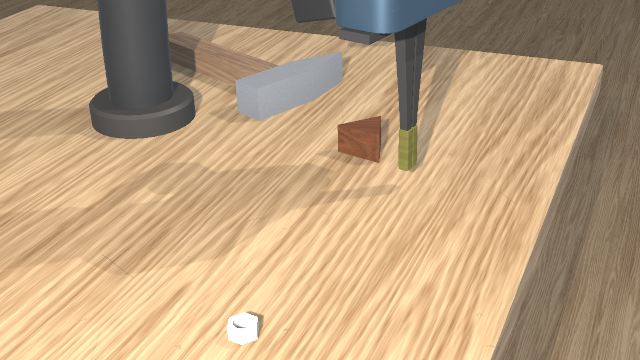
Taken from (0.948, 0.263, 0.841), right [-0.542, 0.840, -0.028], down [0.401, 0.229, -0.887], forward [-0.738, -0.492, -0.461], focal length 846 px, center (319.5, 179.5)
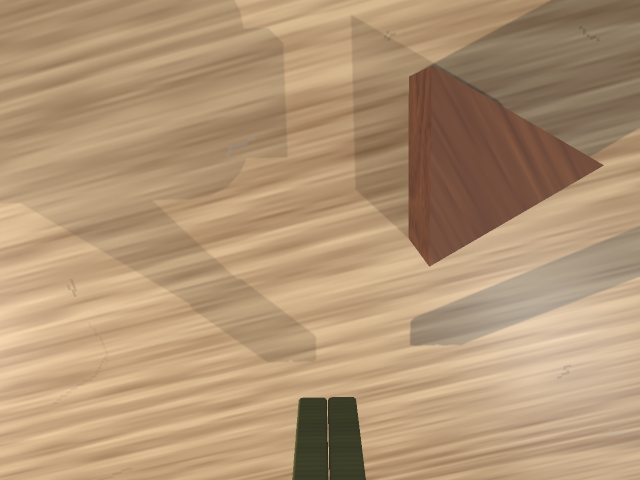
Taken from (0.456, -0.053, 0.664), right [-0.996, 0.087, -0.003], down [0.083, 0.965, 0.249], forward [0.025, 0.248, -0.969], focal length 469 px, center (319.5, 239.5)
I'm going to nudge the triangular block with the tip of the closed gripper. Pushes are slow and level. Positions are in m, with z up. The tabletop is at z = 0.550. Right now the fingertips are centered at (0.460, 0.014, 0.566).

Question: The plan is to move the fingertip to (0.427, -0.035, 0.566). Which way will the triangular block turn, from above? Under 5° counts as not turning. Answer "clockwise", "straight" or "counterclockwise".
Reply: straight
